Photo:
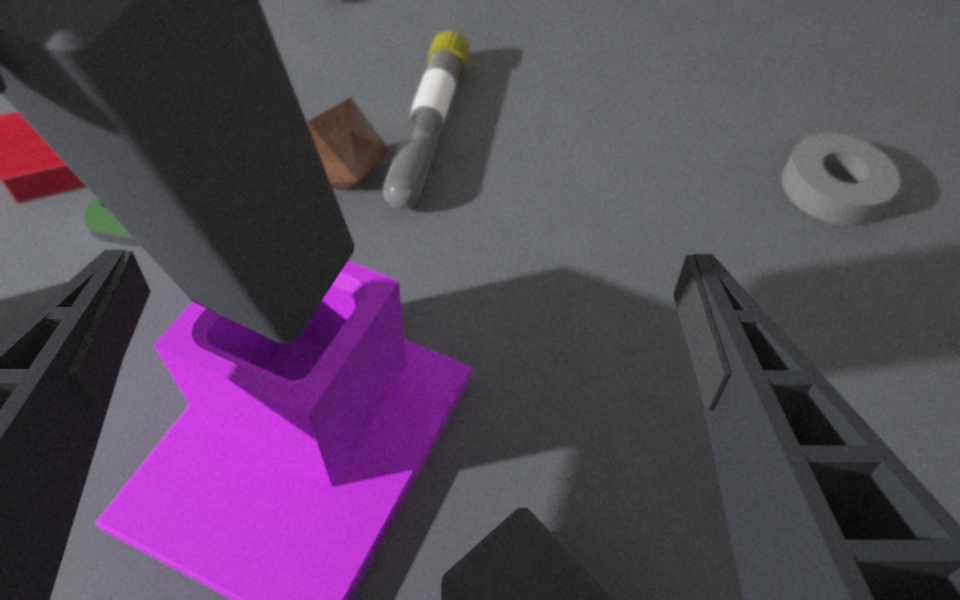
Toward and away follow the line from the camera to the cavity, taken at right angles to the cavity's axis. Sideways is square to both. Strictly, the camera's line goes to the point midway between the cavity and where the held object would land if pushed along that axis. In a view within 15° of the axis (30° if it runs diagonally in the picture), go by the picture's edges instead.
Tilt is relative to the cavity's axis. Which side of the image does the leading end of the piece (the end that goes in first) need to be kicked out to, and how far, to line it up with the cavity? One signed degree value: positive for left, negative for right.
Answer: 8°
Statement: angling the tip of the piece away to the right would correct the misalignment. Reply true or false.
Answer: false
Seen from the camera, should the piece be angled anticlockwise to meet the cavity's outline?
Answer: Yes
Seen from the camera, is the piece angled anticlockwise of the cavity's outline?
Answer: No
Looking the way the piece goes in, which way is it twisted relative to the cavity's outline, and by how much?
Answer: Clockwise, 2°
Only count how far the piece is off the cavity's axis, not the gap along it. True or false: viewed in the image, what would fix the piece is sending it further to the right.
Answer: False
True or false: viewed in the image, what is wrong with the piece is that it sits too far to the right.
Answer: True
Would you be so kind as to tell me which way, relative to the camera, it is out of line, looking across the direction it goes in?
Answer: Toward the camera
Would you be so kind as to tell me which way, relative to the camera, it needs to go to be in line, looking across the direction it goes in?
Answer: Away from the camera
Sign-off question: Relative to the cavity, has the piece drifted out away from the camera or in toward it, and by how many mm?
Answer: In toward the camera, 5 mm
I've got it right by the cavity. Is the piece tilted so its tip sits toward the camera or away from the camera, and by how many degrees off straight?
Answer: Tip away from the camera, 8°
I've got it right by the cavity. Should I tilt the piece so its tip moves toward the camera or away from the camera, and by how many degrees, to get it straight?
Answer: Tip toward the camera, 8°
